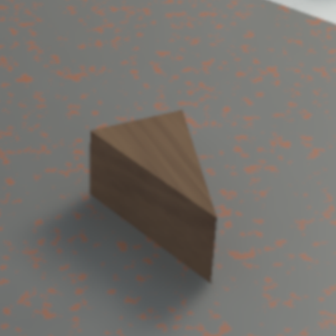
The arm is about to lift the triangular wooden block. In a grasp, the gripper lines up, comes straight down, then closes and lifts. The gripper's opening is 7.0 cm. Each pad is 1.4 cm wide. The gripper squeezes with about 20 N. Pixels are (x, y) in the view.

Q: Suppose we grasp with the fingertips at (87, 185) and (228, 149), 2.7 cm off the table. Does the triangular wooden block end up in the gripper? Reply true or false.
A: true
